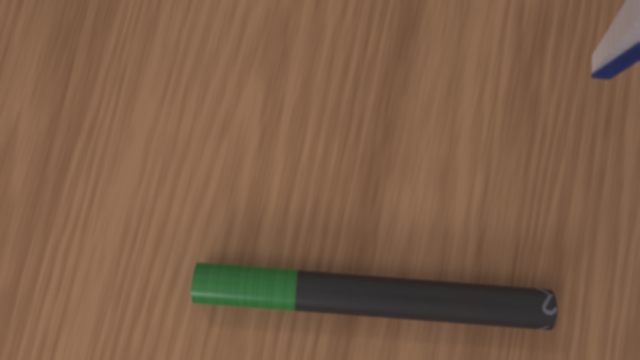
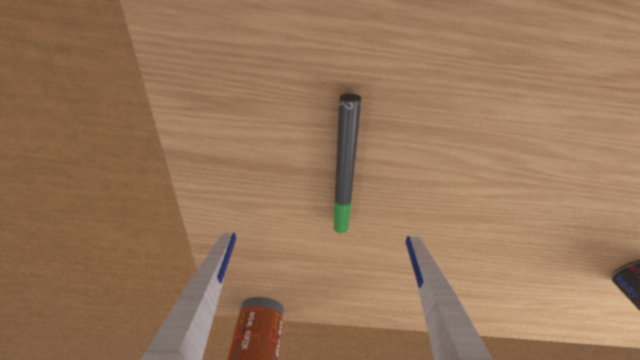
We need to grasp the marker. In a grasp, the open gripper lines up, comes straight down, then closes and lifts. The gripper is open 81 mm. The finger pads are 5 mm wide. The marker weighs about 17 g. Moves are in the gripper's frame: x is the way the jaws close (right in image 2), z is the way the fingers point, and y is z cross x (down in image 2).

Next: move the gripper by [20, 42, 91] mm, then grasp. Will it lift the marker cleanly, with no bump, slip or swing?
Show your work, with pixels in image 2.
Open fingertips: [297, 183] and [392, 184]
Their height above the table: 20 mm
Way in: clear.
Between the pads: nothing. They close 4 mm short of it.
Answer: No.

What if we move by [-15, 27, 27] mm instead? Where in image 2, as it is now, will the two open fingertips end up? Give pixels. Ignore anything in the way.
[232, 228] and [362, 231]

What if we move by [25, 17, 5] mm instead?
[292, 249] and [444, 252]

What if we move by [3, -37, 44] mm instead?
[250, 123] and [405, 126]

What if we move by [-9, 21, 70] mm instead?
[254, 178] and [364, 180]
